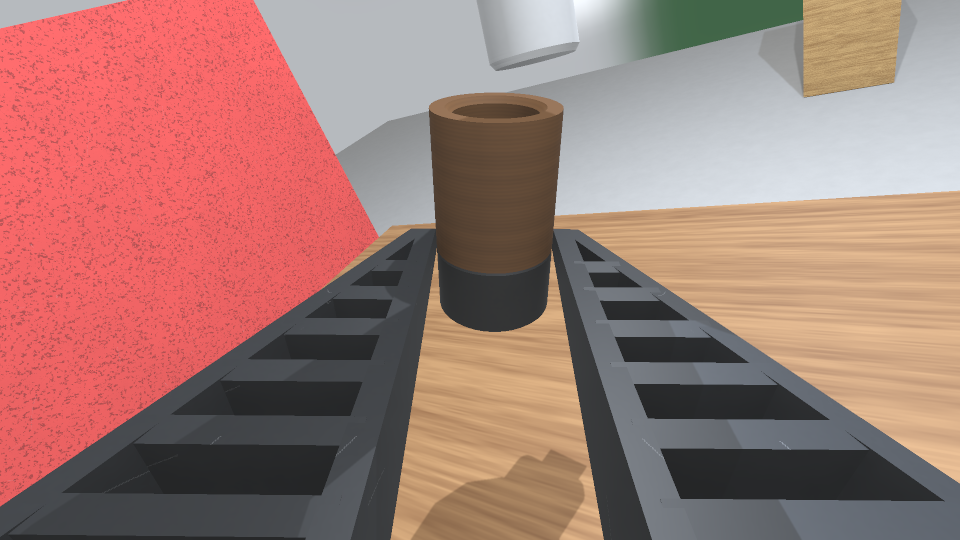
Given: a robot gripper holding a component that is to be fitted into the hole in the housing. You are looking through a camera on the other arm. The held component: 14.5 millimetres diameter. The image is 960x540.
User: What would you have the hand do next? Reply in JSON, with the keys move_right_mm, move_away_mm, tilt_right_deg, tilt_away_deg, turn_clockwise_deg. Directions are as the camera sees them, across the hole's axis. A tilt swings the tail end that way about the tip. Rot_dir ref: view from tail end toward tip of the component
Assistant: {"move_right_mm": -6.2, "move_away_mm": 1.7, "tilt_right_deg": 14, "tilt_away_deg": -11, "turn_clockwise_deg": 0}

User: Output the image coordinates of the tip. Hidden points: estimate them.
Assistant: [535, 60]

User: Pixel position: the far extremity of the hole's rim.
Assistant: [497, 96]

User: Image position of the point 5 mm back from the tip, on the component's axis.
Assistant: [529, 27]

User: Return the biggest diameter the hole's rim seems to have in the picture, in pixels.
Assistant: 89 px

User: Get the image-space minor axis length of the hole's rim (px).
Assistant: 20 px

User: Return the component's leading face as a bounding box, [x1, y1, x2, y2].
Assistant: [495, 50, 575, 70]

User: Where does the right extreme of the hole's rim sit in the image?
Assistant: [540, 106]

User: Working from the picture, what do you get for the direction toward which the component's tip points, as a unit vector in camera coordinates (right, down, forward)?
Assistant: [0.22, 0.92, 0.31]

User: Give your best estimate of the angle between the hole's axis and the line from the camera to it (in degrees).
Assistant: 78 degrees

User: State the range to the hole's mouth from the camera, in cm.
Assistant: 8.5 cm

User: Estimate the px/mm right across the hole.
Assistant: 5.8

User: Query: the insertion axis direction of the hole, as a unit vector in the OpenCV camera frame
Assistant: [0.00, 0.86, 0.52]

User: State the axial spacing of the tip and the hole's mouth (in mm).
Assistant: 7.4 mm

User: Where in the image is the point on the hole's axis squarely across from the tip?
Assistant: [496, 59]

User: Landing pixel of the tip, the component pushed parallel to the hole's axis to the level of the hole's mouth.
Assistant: [532, 108]

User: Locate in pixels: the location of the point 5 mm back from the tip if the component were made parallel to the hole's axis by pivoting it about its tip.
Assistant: [536, 25]
